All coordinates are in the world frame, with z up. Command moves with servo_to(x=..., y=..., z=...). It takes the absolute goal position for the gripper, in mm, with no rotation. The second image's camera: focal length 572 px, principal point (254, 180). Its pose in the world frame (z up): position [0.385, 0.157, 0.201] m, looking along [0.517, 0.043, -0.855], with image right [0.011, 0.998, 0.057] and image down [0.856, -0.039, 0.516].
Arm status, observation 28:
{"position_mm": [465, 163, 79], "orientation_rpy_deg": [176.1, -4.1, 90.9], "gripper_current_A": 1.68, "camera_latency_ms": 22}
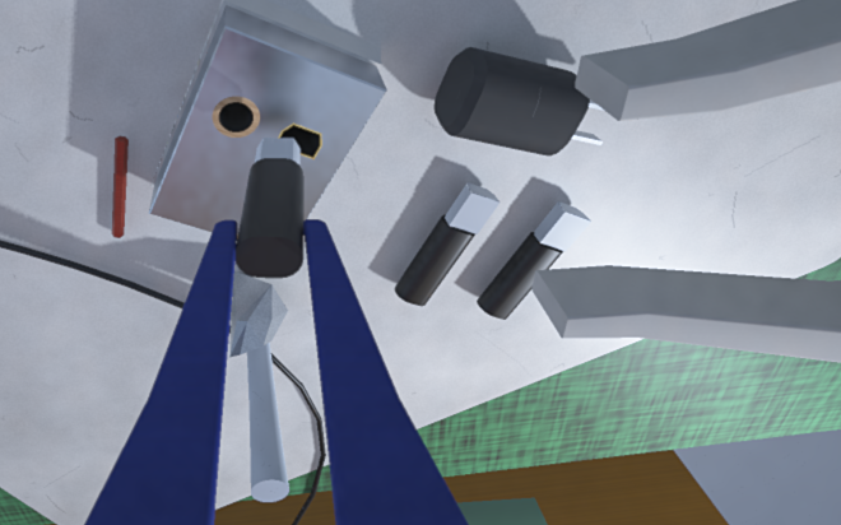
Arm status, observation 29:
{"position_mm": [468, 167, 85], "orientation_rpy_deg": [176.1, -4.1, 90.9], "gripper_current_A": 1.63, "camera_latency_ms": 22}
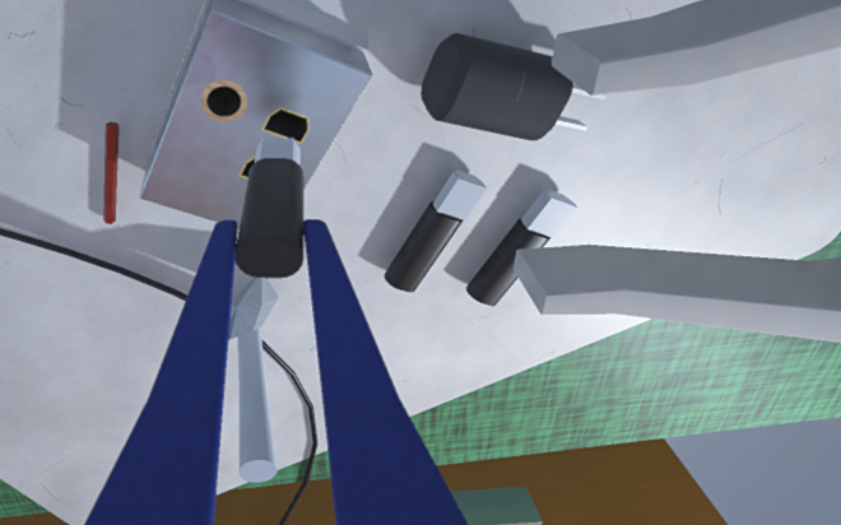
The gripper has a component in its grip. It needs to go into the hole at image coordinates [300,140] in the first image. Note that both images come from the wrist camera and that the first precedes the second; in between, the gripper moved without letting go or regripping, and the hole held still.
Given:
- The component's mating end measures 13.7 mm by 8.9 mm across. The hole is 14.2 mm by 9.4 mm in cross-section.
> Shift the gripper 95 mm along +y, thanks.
servo_to(x=468, y=262, z=85)

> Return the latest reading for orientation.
[176.1, -4.1, 90.9]

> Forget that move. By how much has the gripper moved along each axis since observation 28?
[3, 4, 6]
